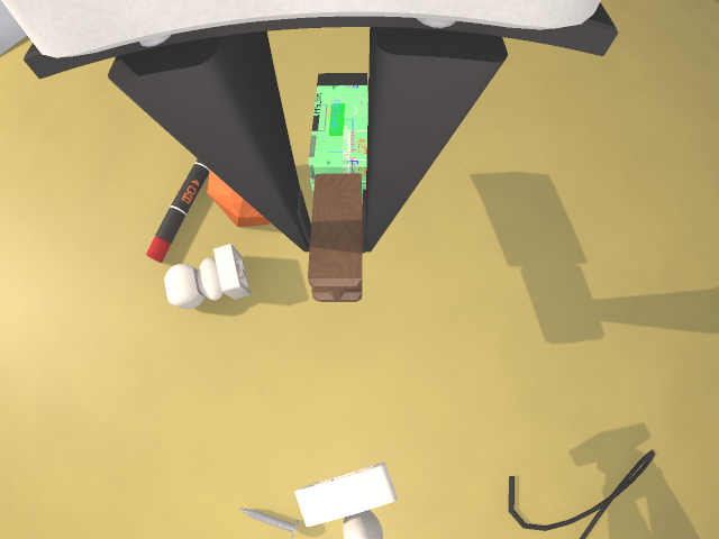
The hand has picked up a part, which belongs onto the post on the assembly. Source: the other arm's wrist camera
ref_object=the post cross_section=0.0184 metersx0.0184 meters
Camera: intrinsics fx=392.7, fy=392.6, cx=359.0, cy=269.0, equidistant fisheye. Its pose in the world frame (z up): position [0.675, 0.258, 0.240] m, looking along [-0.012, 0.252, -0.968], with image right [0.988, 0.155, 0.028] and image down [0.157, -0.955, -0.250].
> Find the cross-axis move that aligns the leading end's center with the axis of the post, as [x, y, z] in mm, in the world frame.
[-3.2, -0.5, -0.1]
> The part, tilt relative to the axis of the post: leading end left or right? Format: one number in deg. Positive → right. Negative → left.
-18.4
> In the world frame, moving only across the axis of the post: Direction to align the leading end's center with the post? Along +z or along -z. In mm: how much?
-z, 0.1 mm
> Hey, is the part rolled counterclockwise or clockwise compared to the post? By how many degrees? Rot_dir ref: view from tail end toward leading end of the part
Counterclockwise, 3.1 deg
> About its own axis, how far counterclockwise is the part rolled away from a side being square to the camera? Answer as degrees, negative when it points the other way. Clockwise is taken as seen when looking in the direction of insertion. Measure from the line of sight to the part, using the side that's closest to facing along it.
6.3
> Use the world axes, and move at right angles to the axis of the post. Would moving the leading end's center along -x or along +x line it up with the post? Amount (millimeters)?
-x, 3.2 mm
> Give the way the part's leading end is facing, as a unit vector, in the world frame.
[-0.45, 0.86, -0.22]
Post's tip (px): [336, 294]
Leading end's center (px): [343, 475]
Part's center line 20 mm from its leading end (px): [363, 533]
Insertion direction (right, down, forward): [0.00, -0.90, 0.44]
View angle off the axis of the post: 67.3 deg
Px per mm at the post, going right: 2.8
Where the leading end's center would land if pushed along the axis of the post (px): [345, 294]
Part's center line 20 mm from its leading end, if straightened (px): [343, 535]
